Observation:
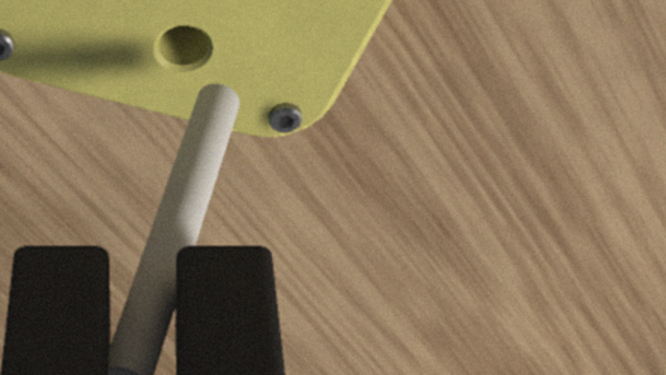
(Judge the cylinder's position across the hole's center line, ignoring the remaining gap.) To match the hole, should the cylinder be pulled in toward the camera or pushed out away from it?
Pulled in
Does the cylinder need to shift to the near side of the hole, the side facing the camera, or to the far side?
near
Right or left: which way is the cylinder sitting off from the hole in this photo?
right
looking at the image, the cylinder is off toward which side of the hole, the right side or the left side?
the right side
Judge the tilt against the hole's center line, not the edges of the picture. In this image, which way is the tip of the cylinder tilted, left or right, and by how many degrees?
Right, 14 degrees
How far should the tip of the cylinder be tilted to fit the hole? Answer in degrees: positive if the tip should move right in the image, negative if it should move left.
-14°
